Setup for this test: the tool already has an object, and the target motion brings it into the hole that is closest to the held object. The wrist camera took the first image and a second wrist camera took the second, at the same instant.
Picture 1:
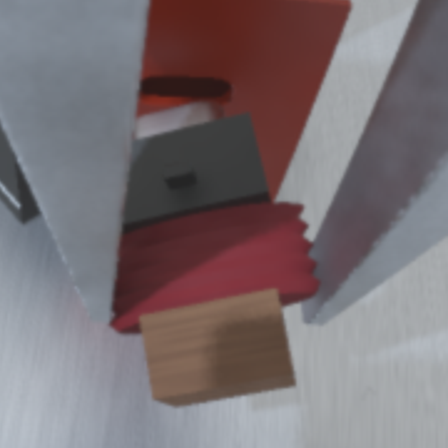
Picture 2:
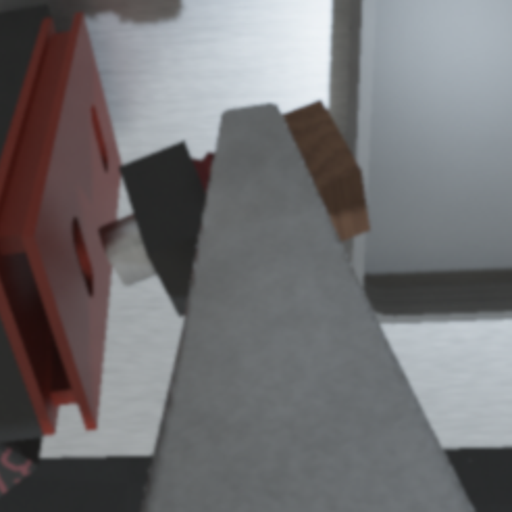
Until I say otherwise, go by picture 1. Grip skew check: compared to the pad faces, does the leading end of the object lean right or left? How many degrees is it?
8 degrees left
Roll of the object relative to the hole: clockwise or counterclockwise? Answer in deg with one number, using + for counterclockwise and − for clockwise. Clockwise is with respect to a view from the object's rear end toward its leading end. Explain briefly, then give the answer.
Across its leading end, its midline runs from [132, 127] to [220, 105]
Matched to the hole, that would run from [131, 120] to [219, 113]
So it's rolled about 20° counterclockwise
So: 20
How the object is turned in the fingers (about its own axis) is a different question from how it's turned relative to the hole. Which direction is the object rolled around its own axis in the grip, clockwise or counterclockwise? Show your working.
Across its leading end, its midline runs from [132, 127] to [220, 105]
Square in the fingers, that would run from [131, 120] to [219, 113]
So it's rolled about 19° counterclockwise
So: counterclockwise
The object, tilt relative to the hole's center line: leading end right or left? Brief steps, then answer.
Leading end at [176, 116]
30 mm back along its center line: [216, 318]
If it were straight, that would be at [192, 303]
The difference has a component of 23.4 px right
At about 7.88 px/mm, that's 23.4 / 7.88 = 3.0 mm
Its rear end leans asin(3.0 / 30) = 6° that way, so its leading end points left
So: left
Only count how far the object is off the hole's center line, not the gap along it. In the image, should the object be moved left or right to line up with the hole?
Right
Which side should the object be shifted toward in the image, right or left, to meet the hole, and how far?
Right, 1.7 mm
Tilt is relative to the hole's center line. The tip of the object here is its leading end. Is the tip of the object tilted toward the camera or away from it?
toward
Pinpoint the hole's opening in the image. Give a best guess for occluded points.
[185, 91]
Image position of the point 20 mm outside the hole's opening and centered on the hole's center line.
[197, 203]
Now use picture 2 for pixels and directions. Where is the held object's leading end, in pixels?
[111, 257]
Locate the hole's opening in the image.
[83, 257]
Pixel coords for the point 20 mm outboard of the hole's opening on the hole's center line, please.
[208, 239]
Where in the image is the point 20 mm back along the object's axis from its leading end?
[229, 211]
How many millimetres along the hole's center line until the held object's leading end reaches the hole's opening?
4.2 mm
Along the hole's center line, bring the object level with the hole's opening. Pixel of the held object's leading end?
[86, 261]
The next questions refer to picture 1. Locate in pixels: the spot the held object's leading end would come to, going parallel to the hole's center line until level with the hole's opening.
[173, 95]
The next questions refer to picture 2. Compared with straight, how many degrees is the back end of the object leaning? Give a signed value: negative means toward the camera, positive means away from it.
+4°
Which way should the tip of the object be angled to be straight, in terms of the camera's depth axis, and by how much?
Away from the camera, 4°
